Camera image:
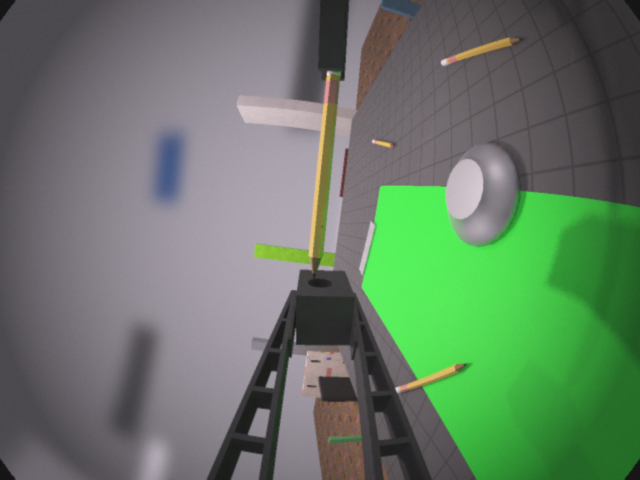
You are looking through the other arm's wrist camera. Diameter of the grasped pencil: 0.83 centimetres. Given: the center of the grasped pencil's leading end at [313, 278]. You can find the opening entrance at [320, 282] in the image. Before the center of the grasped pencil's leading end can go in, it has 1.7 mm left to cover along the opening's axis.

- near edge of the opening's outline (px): [320, 287]
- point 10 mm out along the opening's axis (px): [321, 266]
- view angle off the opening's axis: 68°
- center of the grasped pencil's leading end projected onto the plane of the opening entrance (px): [313, 281]
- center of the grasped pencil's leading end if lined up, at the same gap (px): [320, 279]

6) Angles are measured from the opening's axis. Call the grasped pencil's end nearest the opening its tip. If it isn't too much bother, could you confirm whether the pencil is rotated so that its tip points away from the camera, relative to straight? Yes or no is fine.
No

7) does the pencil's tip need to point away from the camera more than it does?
yes

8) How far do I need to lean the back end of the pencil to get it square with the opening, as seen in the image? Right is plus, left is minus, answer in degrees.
-3°

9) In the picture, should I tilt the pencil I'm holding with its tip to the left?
No
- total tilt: 7°
